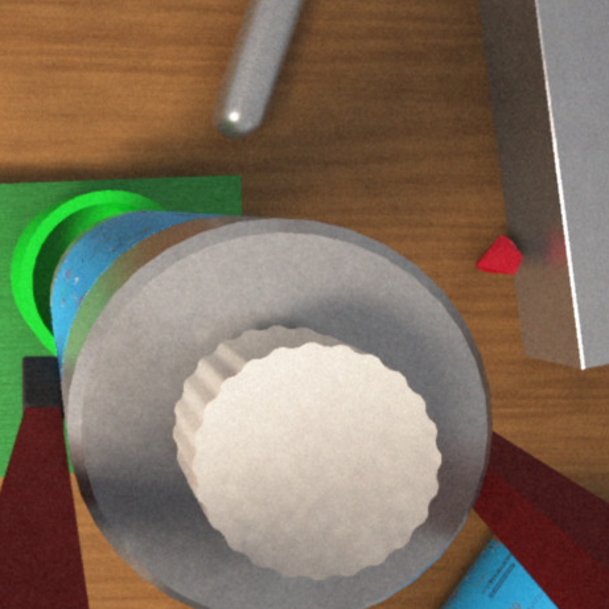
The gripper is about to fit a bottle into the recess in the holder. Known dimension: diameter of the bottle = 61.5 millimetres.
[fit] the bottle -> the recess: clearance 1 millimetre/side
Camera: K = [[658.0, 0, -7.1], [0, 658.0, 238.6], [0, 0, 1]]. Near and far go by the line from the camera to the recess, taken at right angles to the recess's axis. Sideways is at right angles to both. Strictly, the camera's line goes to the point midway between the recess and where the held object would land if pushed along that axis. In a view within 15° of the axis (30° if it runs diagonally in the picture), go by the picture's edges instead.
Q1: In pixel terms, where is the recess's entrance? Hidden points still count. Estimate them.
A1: [111, 282]

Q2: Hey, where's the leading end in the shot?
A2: [139, 299]

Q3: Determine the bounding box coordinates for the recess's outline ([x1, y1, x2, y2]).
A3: [32, 203, 188, 360]

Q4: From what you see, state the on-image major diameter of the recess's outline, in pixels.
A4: 159

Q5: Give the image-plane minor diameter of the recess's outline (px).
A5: 155

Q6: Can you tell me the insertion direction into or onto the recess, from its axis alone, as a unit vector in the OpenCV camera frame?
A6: [-0.07, -0.03, 1.00]

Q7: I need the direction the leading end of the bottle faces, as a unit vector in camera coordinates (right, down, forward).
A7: [0.07, -0.05, 1.00]

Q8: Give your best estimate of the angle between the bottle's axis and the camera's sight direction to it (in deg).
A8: 12

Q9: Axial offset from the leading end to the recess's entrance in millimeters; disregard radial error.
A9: Can't tell exactly from nearly end-on: probably 30 to 57 mm. A look from the side would settle it.

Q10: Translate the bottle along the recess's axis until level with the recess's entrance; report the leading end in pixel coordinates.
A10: [112, 288]

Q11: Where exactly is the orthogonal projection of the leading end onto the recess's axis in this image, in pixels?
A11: [137, 292]

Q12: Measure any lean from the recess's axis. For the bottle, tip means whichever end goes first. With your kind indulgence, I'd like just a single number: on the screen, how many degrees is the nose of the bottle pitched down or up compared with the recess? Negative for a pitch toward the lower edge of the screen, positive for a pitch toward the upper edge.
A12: +4°

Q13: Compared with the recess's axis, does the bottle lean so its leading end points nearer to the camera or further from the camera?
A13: further

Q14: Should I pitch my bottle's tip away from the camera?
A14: No.

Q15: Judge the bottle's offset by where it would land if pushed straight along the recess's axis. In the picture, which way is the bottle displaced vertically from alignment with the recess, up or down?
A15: Down

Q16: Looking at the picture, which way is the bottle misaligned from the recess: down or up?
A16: Down

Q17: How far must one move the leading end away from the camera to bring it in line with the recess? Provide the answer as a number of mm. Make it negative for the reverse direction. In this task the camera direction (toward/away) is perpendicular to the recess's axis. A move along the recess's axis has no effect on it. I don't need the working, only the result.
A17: -2

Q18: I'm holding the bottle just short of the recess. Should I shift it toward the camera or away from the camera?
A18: I should shift it toward the camera.
